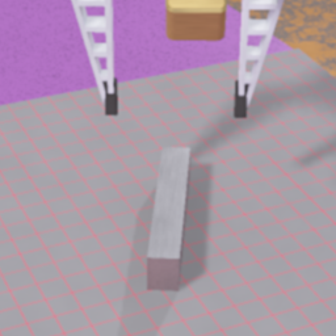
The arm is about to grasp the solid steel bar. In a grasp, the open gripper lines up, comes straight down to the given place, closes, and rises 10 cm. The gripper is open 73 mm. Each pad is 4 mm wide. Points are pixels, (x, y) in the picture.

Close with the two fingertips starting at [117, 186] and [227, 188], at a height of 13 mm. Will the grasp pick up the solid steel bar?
Yes.
